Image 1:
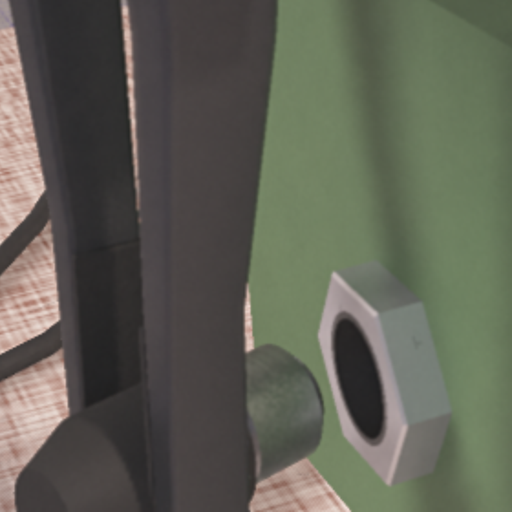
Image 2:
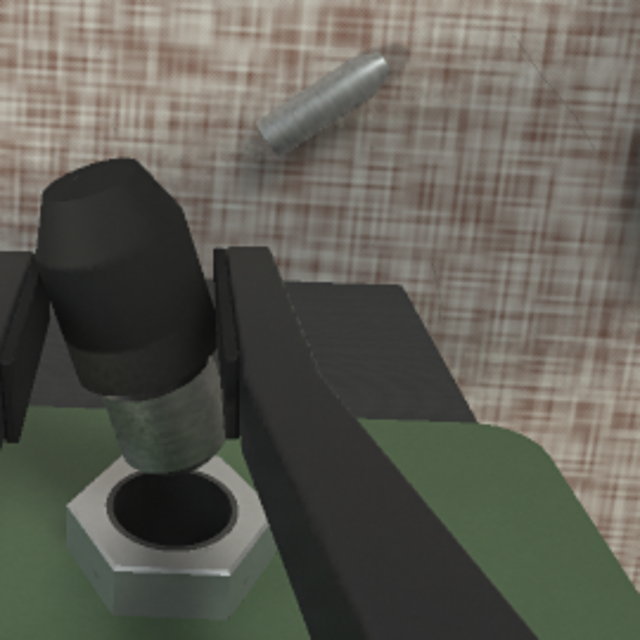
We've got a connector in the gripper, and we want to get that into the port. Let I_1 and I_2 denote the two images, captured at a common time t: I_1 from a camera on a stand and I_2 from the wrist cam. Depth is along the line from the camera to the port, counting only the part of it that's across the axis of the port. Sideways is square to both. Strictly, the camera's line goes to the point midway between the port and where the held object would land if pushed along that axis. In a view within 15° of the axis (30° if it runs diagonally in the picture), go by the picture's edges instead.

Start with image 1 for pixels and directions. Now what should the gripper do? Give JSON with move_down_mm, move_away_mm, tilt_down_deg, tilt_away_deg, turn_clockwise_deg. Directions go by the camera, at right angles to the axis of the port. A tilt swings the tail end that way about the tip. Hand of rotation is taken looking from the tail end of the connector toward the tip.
{"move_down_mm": 0.3, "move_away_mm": -1.0, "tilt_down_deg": -8, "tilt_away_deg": 17, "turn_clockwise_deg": 0}
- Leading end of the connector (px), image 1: [296, 394]
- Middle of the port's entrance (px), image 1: [358, 378]
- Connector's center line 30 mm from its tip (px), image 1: [95, 495]
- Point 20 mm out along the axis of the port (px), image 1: [206, 423]
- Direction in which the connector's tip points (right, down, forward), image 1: [0.71, -0.17, 0.68]
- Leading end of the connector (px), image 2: [182, 449]
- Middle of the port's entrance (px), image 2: [172, 506]
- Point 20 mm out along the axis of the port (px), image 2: [177, 360]
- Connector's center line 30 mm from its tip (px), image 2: [108, 232]
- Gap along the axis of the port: 7.9 mm
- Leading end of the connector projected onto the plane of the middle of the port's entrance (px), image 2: [180, 505]
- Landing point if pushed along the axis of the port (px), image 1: [355, 376]
